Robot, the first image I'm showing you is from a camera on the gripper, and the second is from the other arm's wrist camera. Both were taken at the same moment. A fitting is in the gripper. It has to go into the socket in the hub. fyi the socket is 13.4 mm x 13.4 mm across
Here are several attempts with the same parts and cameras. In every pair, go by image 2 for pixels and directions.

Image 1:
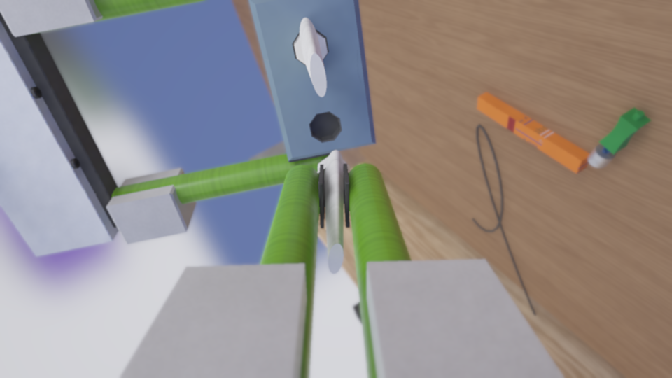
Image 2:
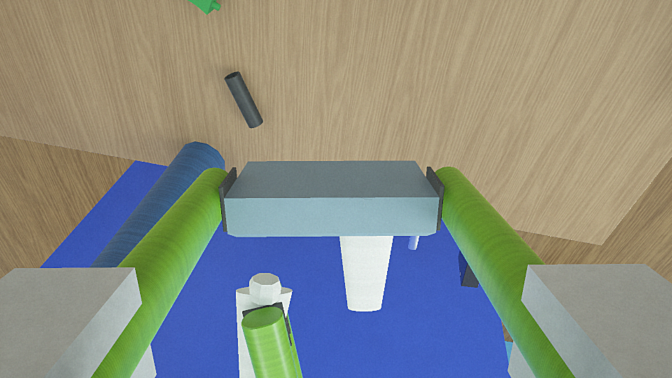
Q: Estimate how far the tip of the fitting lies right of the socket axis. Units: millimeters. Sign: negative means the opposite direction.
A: -6
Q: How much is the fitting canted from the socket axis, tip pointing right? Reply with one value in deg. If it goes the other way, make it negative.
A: 9

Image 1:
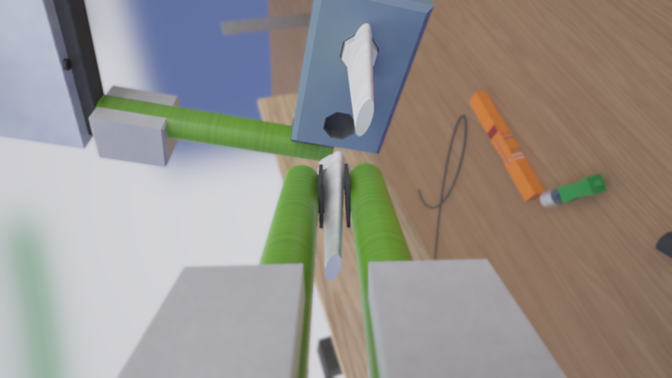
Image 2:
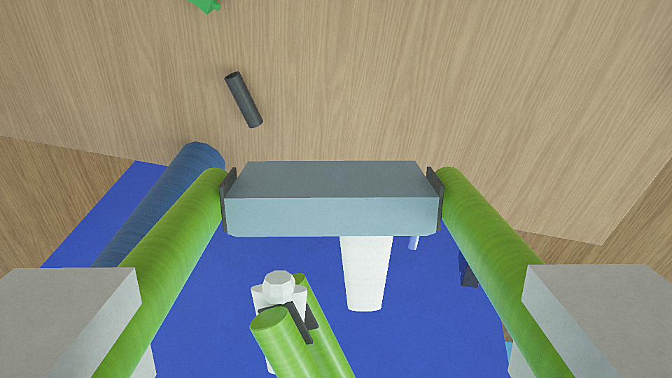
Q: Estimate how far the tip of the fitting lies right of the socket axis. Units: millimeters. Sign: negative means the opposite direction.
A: -1
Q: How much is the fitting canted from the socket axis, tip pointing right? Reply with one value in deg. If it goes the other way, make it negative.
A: 0
